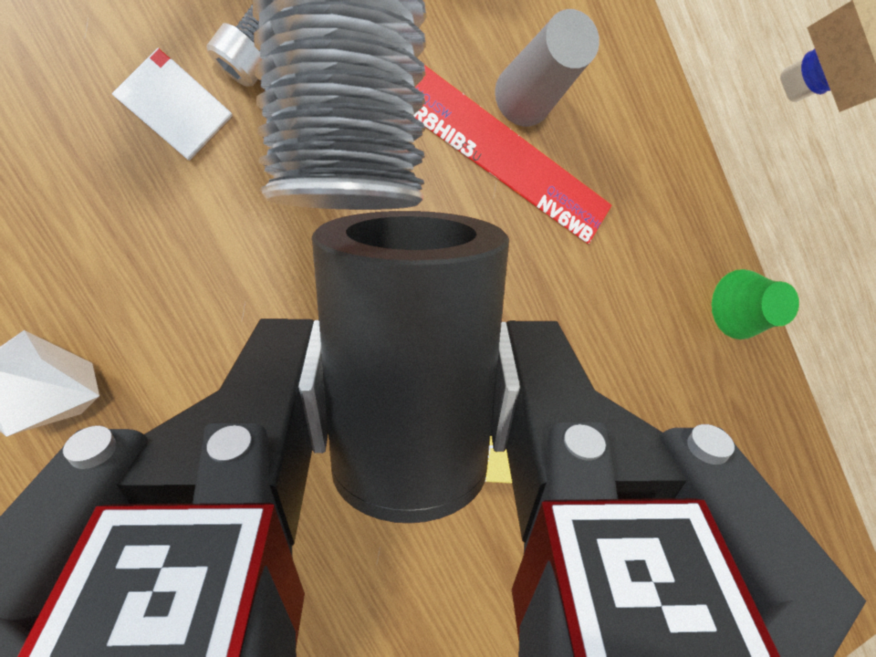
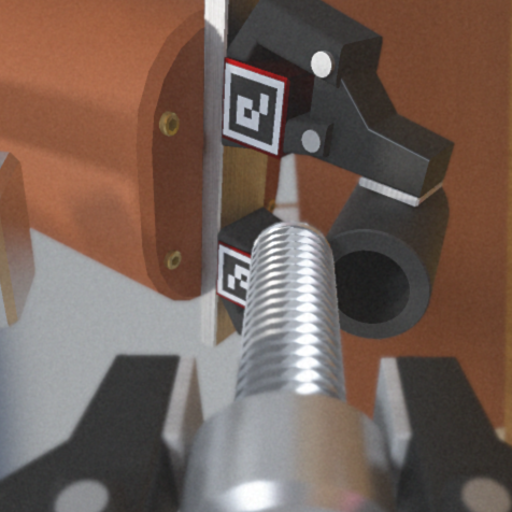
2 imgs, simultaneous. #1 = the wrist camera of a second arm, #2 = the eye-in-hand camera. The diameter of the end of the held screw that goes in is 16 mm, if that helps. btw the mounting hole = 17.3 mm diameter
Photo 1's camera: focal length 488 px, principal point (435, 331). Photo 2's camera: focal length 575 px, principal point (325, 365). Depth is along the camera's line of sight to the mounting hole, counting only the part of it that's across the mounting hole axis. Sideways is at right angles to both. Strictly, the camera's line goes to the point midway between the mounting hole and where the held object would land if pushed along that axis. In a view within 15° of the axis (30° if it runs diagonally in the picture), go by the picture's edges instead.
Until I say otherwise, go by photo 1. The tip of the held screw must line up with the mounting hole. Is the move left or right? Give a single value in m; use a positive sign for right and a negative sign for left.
0.0074
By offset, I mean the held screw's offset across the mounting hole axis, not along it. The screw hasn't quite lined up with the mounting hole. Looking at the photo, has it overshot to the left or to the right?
It has overshot to the left.
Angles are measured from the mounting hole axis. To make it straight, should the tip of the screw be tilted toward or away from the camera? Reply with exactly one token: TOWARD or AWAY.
AWAY
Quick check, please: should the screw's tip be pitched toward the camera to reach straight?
No
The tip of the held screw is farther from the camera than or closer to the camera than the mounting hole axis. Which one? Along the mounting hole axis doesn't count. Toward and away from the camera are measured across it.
Closer
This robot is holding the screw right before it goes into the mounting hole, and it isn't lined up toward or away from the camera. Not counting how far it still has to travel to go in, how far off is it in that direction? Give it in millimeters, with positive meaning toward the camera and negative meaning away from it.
+14.8 mm
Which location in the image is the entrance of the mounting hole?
(411, 231)
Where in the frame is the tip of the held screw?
(345, 202)
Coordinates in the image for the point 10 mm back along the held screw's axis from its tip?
(343, 94)
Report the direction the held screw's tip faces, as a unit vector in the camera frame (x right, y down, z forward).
[-0.01, 0.99, 0.15]
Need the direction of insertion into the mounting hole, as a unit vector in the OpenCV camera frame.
[-0.03, 0.90, 0.44]
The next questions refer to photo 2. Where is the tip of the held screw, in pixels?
(292, 256)
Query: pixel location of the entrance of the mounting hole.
(368, 288)
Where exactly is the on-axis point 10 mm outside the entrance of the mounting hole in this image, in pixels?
(357, 314)
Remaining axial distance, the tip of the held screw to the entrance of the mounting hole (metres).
0.0066 m
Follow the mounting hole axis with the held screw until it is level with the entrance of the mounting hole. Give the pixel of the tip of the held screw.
(302, 241)
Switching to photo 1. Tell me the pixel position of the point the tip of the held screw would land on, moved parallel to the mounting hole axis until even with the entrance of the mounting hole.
(348, 267)
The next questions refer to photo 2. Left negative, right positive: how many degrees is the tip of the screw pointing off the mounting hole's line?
-17°
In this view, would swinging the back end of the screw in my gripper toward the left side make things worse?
No
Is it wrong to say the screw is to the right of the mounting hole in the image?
Yes
